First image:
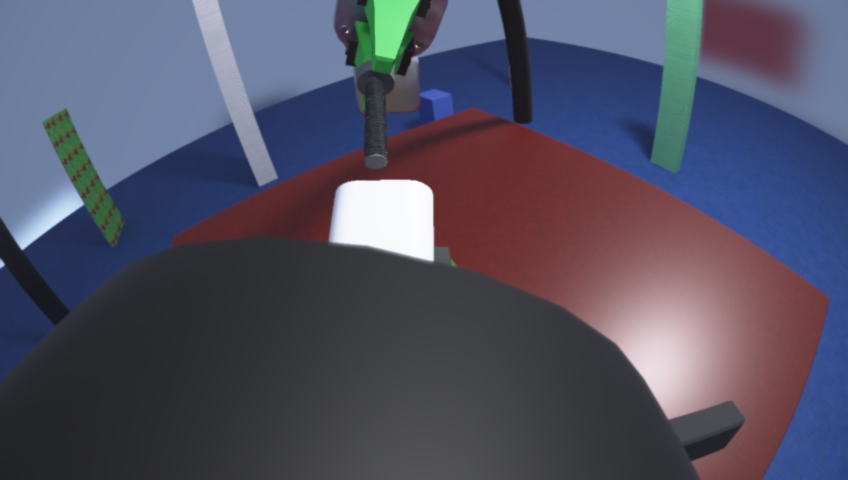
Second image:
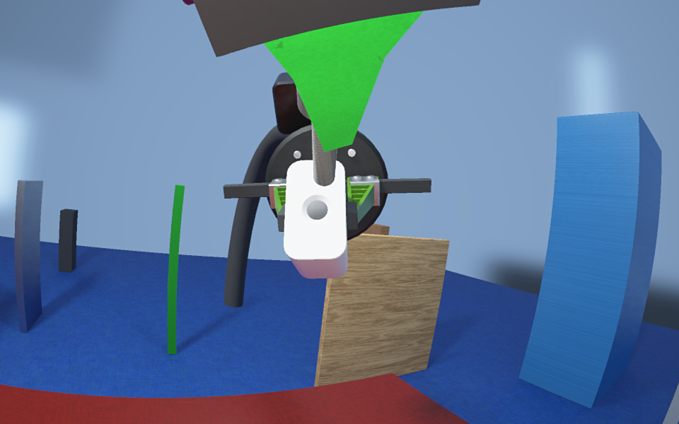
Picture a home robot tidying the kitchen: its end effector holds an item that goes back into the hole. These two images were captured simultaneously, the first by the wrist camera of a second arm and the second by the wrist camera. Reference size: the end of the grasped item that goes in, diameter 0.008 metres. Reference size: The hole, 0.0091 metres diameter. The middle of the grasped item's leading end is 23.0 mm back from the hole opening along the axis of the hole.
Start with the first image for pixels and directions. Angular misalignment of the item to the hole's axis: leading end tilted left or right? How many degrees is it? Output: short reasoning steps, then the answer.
Leading end at (375, 162)
30 mm back along its center line: (375, 100)
If it were straight, that would be at (382, 103)
The difference has a component of 7.0 px left
At about 2.62 px/mm, that's 7.0 / 2.62 = 2.7 mm
Its rear end leans asin(2.7 / 30) = 5° that way, so its leading end points right
Answer: right, 5°

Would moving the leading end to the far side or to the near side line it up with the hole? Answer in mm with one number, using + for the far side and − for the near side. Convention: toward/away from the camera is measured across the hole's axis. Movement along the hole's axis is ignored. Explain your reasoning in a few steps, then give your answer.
The first image: leading end at (375, 162), hole at (386, 226)
The second image: leading end at (324, 177), hole at (316, 208)
Let g be the gap along the axis, d the offset away from the first image's camera, and s the offset to the right in the first image
s ≈ -5.1 mm
In the first image it looks 21.0 mm out along the axis: 0.87 g - 0.49 d - 0.01 s = 21.0
In the second image it looks 10.2 mm out along the axis: 0.39 g - 0.92 d + 0.08 s = 10.2
Solving: g = 23.1 mm, d = -1.7 mm
Answer: 1.7

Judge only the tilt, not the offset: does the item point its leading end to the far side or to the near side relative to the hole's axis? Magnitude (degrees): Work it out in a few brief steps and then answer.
Leading end at (375, 162)
30 mm back along its center line: (375, 100)
If it were straight, that would be at (382, 103)
The difference has a component of 2.9 px to the near side
At about 1.93 px/mm, that's 2.9 / 1.93 = 1.5 mm
Its rear end leans asin(1.5 / 30) = 3° that way, so its leading end points to the far side
Answer: far side, 3°

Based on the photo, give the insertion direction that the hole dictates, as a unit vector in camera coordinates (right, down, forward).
[0.00, 0.89, -0.46]

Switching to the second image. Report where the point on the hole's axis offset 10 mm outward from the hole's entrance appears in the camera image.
(314, 198)

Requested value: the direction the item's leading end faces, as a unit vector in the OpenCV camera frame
[-0.05, 0.44, 0.90]

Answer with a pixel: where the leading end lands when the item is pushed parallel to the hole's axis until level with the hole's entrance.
(328, 202)

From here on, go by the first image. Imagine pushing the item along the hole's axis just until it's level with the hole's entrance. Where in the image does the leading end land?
(370, 222)

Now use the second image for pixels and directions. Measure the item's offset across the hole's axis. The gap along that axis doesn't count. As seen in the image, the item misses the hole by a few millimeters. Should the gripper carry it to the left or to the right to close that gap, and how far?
To the left, 5.1 mm
